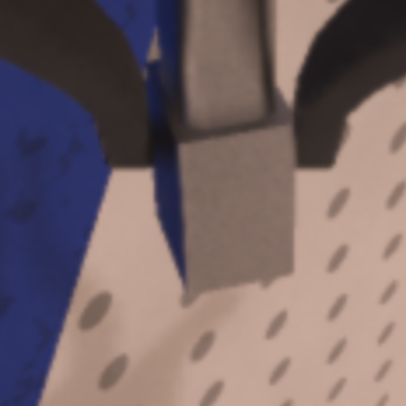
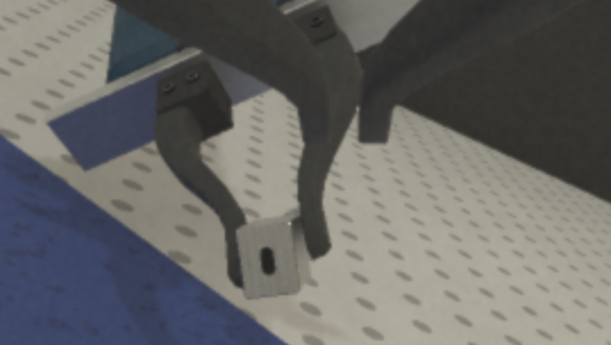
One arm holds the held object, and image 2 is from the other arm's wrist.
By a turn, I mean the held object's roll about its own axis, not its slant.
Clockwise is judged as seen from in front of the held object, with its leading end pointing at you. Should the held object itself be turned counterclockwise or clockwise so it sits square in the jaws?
counterclockwise
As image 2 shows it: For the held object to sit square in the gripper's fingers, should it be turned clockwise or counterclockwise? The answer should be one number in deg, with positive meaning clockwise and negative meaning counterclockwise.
-15.3
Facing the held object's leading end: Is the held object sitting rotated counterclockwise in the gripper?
no
